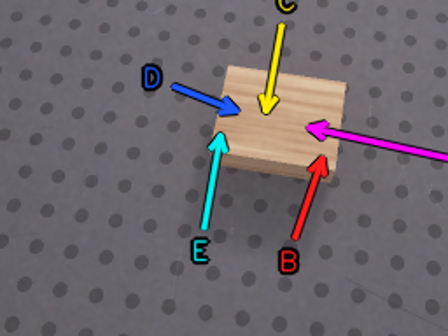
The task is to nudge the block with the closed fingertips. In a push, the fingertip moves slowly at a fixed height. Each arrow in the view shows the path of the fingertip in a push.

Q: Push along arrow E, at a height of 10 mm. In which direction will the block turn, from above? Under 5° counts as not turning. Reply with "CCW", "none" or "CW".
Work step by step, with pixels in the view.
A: The push goes from (204, 227) to (220, 135).
In the view, it goes mostly up.
The center of mass is at (279, 124).
The push's line passes left of the center of mass.
Pushing up, left of the center of mass, turns it clockwise.
Answer: CW
